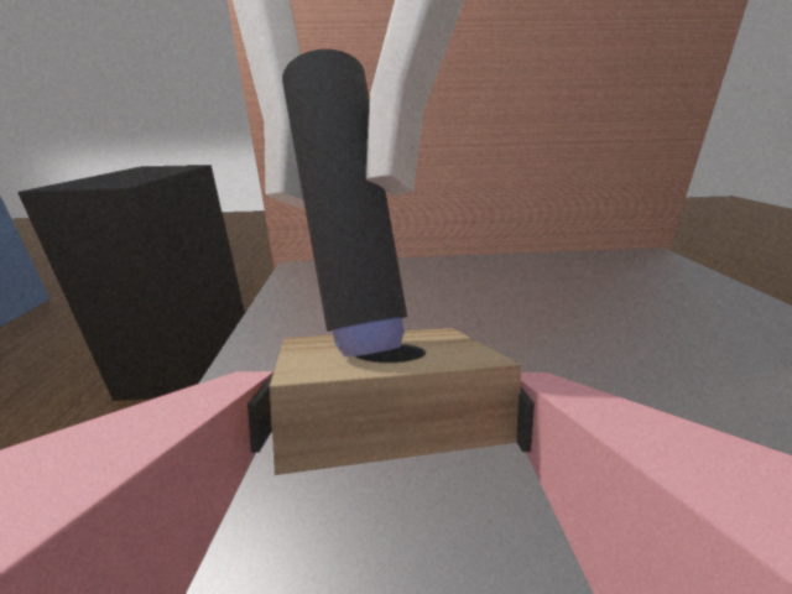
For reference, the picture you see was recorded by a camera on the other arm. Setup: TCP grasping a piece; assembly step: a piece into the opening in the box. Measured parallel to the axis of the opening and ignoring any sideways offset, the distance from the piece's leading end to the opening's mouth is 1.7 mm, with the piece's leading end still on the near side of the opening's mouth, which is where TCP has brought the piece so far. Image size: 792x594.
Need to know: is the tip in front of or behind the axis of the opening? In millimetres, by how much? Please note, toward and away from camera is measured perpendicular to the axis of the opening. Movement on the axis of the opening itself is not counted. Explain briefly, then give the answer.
Tip at [372, 351], opening at [389, 352]
Gap along the axis ≈ 1.7 mm
Pushed straight in, it lands at [372, 359]
Its miss has a component of 7.3 px toward the viewer
Scale that way ≈ 1.33 px/mm
Offset = 7.3 / 1.33 = 5.5 mm
Answer: In front, 5.5 mm

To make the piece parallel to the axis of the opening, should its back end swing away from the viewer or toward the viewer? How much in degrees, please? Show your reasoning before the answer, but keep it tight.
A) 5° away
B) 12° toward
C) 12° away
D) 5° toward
If it were straight, the piece would be seen about 75° from end-on
It's seen about 87° from end-on
Its back end leans 87 - 75 = 12° away from the viewer, so its tip points toward the viewer
Answer: B

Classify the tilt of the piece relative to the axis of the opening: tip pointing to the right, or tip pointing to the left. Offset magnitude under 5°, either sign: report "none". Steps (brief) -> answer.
Tip at [372, 351]
50 mm back along its center line: [331, 121]
If it were straight, that would be at [368, 91]
The difference has a component of 41.4 px to the left
At about 4.98 px/mm, that's 41.4 / 4.98 = 8.3 mm
Its back end leans asin(8.3 / 50) = 10° that way, so its tip points to the right
Answer: Right
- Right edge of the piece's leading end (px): [400, 346]
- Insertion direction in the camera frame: [0.01, 0.99, 0.12]
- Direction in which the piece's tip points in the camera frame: [0.18, 0.98, -0.09]
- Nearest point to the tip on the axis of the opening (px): [389, 344]
